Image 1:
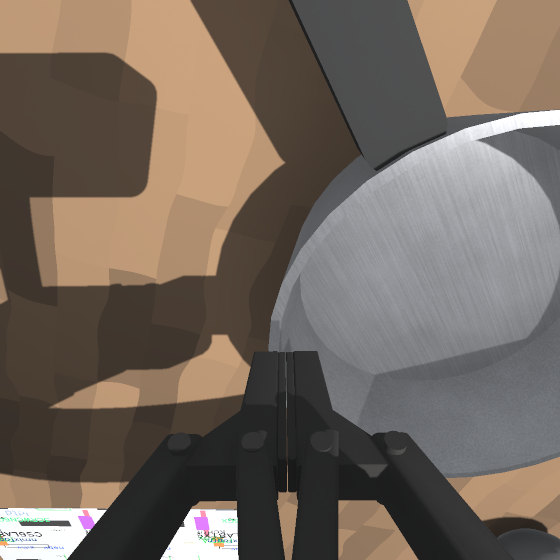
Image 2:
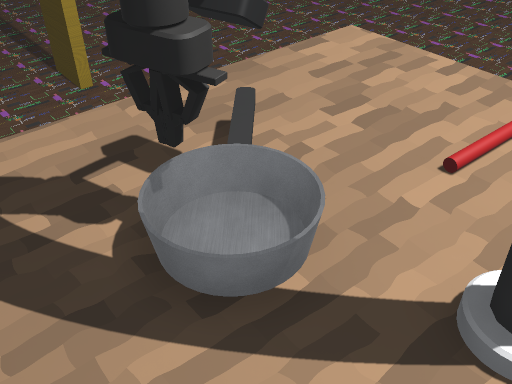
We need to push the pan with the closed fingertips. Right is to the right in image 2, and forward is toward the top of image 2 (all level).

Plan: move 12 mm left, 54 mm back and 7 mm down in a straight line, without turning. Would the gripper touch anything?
No.
